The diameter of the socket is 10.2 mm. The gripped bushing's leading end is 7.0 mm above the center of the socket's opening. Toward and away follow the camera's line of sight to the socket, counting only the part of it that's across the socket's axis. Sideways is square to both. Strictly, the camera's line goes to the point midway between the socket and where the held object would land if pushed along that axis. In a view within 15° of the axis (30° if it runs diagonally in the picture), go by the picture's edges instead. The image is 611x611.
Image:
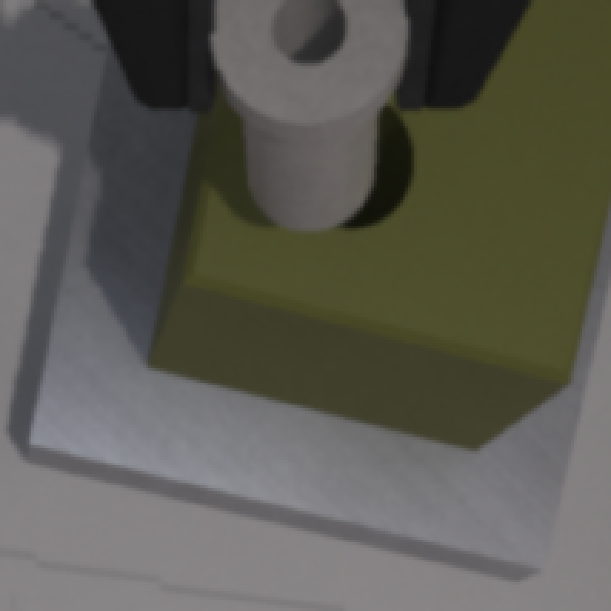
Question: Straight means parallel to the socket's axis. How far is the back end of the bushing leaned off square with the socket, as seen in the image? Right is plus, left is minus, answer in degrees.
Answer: -14.7°

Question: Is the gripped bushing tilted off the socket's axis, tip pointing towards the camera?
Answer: yes

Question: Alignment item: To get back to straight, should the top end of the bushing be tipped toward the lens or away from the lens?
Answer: The top end should be tipped 2.3° toward the lens.

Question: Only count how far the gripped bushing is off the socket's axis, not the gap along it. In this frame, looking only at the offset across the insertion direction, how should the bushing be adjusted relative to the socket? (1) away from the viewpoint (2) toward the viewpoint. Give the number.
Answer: 1
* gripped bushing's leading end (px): (310, 169)
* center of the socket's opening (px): (349, 159)
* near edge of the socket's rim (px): (315, 218)
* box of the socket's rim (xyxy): [283, 88, 414, 229]
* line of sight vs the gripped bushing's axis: 28.5°
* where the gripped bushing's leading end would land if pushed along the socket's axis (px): (292, 203)
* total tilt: 14.9°
